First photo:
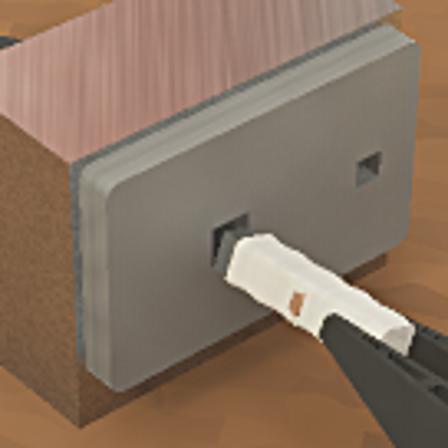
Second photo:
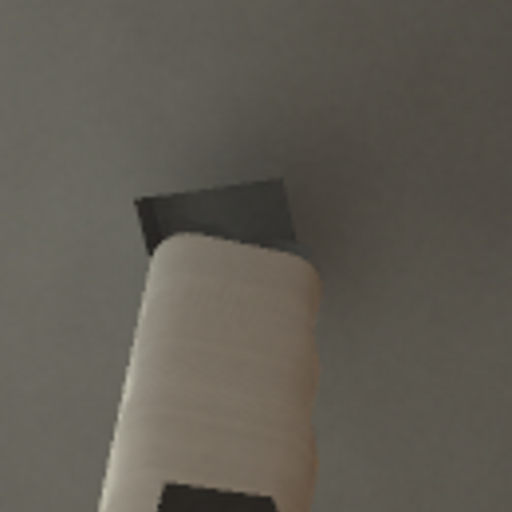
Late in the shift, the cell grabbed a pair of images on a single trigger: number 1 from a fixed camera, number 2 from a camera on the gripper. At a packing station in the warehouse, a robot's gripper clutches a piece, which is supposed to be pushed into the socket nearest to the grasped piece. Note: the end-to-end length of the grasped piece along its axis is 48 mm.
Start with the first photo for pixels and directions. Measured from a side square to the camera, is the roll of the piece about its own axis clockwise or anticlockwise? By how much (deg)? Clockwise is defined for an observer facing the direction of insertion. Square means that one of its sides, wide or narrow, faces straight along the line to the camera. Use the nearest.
Hard to tell from this view: somewhere between 7 deg anticlockwise and 38 deg anticlockwise. A closer look or another angle would help.

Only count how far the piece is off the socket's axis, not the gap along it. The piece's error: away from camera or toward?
Toward the camera.

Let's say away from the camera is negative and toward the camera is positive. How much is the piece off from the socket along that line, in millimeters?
+1 mm

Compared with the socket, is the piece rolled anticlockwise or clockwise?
Clockwise

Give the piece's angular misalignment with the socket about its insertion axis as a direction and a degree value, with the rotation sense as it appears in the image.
clockwise 22 deg

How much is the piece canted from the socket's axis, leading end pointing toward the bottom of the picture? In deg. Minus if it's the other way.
4

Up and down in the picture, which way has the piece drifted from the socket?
Down

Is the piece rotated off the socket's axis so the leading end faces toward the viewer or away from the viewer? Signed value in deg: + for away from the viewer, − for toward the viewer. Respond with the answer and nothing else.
-4
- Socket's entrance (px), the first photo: (230, 239)
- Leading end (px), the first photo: (231, 247)
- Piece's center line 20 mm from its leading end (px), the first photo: (297, 288)
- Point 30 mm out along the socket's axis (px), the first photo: (321, 305)
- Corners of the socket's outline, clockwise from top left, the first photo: (212, 229), (248, 211), (248, 248), (212, 267)
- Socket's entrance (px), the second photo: (222, 252)
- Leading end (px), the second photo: (229, 287)
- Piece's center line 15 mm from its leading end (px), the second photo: (214, 412)
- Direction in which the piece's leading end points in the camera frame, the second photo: [0.10, -0.35, 0.93]
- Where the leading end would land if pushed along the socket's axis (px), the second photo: (230, 269)
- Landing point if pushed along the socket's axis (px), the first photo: (225, 242)
